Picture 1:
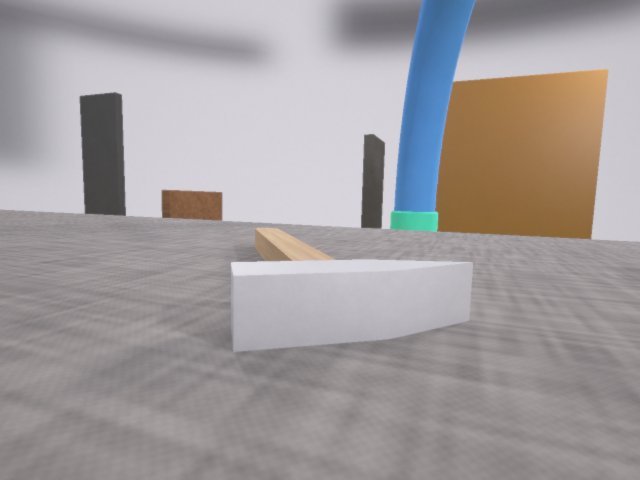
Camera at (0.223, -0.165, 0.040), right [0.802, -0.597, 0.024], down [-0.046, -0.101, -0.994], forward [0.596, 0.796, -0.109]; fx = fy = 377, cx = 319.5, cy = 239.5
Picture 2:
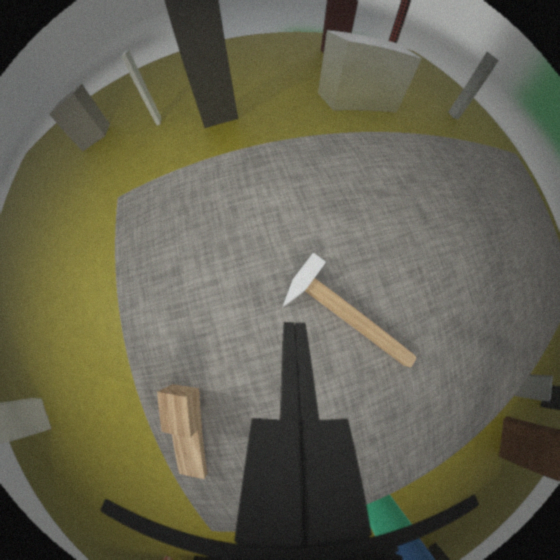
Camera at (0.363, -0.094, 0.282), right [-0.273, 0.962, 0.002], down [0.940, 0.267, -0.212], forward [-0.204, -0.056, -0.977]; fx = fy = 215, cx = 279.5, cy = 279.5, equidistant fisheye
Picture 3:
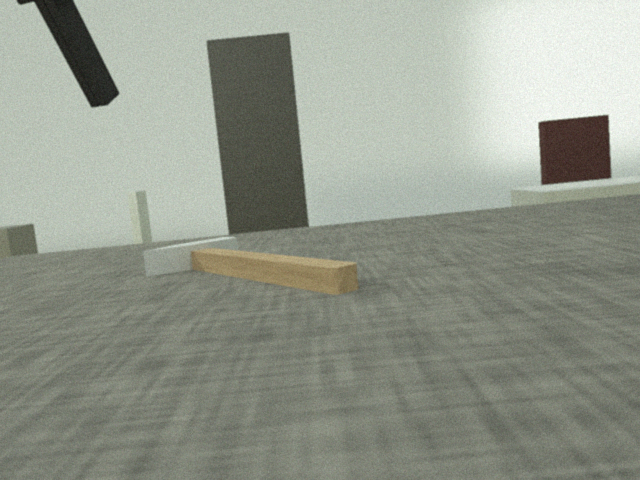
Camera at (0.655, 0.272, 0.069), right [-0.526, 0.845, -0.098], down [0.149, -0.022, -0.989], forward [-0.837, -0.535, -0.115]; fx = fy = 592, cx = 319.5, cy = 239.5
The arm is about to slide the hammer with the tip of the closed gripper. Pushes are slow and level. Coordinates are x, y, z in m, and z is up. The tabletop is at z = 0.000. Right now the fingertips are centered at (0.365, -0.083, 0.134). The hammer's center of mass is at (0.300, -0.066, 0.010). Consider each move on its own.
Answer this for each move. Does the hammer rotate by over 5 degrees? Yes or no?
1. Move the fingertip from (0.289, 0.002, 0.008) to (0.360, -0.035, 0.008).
Yes
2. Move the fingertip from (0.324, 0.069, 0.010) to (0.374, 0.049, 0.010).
Yes
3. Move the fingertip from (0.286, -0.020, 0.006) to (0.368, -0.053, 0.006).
Yes
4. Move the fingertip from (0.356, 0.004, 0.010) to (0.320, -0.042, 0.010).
Yes
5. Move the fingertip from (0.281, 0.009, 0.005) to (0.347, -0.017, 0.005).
Yes
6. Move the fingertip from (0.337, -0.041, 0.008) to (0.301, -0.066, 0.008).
Yes
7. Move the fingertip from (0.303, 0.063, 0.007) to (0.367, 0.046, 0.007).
Yes
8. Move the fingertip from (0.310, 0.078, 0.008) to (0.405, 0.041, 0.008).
Yes
